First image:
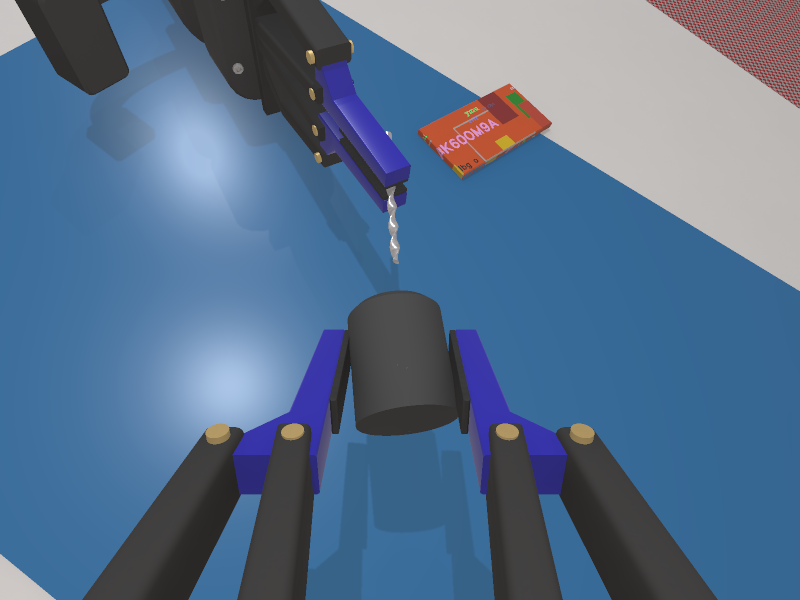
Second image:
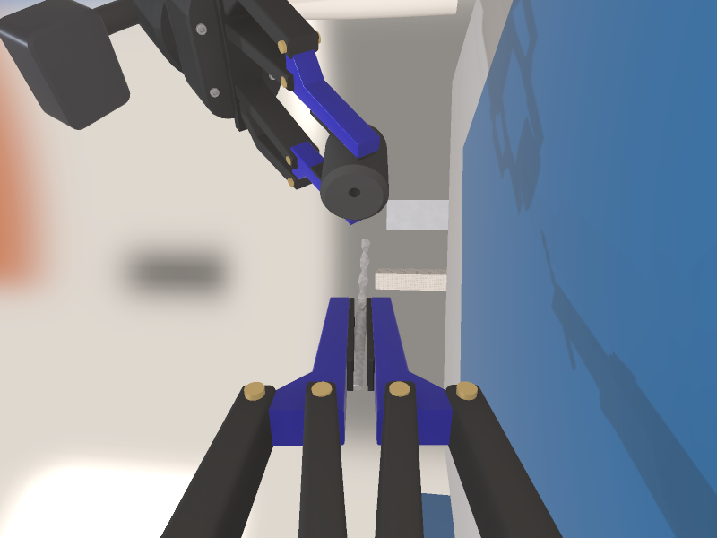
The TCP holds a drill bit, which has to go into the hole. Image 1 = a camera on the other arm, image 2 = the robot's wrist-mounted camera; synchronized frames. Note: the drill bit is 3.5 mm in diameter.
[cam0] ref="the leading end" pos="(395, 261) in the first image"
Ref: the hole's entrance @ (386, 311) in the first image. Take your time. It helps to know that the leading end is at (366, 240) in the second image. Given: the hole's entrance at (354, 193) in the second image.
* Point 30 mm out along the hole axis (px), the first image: (376, 232)
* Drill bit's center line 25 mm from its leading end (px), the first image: (391, 202)
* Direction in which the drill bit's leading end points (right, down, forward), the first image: [0.06, 0.89, -0.46]
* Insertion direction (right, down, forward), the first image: [0.12, 0.87, -0.49]
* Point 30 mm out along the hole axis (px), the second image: (352, 246)
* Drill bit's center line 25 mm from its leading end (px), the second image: (362, 294)
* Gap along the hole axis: 21.2 mm
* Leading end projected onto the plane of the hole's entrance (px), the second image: (366, 204)
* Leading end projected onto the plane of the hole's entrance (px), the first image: (403, 317)
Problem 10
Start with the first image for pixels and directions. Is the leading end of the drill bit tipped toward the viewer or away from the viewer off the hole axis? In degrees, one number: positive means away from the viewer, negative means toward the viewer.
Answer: +2
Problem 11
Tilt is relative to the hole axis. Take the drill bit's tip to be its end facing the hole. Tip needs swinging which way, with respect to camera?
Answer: Toward the camera.
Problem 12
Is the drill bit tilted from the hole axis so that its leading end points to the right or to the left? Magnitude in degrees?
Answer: 4° left
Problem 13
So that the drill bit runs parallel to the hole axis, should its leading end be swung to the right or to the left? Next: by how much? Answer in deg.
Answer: 4° right
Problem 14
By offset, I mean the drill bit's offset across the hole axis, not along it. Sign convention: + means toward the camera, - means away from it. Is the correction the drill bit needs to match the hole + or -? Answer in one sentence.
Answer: The correction is +.
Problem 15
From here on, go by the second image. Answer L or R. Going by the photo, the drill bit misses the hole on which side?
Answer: R
